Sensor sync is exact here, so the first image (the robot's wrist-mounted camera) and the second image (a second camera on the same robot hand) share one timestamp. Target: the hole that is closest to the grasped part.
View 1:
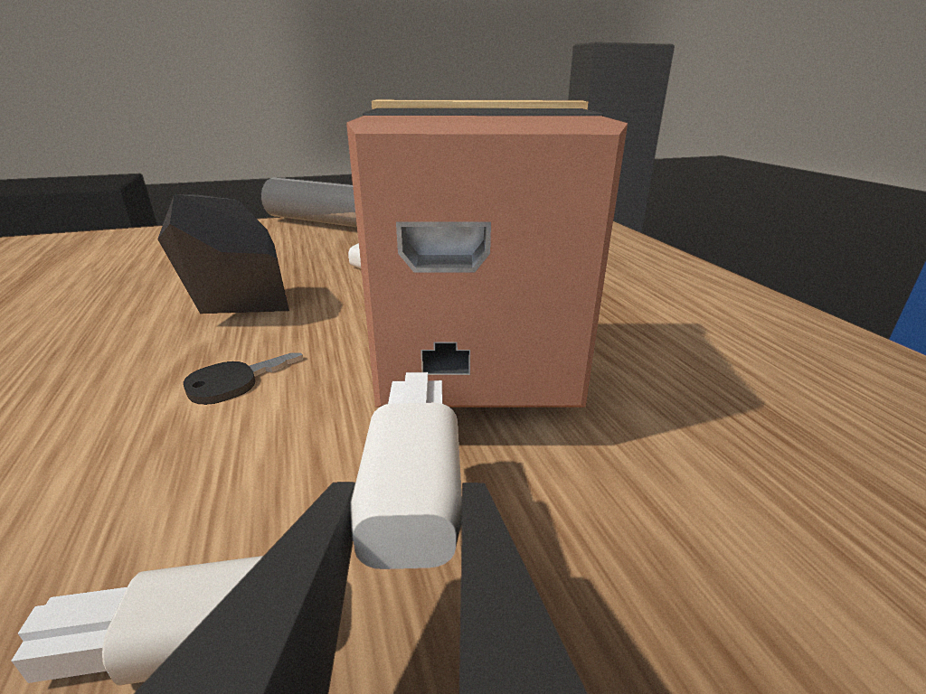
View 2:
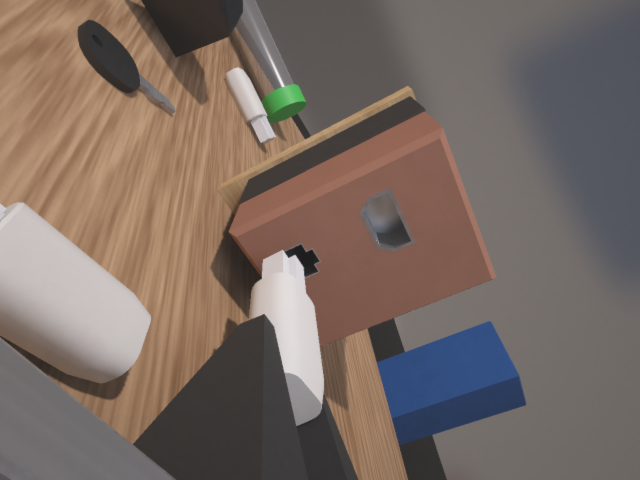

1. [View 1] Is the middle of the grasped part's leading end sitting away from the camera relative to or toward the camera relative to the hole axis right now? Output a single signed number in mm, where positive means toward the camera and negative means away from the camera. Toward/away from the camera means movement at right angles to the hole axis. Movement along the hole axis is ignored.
-2.7
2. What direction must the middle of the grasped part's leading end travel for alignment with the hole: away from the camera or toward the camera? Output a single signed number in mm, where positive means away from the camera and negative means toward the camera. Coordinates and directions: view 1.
-2.7
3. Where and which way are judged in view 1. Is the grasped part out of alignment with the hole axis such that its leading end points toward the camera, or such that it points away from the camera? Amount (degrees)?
away, 5.0°
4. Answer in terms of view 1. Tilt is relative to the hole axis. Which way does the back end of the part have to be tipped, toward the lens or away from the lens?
Away from the lens
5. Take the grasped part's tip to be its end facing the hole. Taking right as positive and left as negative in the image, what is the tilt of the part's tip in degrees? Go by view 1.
-1.7°
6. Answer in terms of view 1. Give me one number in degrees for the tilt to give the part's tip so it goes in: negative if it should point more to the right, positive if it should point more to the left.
-1.7°
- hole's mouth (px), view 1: [445, 362]
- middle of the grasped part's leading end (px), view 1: [417, 392]
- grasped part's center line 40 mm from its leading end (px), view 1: [407, 511]
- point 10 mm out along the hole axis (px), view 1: [444, 383]
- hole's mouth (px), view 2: [300, 262]
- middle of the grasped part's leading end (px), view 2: [282, 268]
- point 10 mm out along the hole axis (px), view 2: [299, 280]
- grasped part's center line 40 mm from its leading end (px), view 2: [285, 374]
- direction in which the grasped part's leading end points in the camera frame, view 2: [-0.11, -0.49, 0.86]
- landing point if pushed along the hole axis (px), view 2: [285, 249]
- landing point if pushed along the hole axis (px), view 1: [421, 369]
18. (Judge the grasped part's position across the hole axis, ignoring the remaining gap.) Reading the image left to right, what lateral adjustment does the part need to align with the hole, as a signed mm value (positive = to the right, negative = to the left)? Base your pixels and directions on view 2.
+5.3 mm
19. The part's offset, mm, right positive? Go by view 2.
-5.3 mm
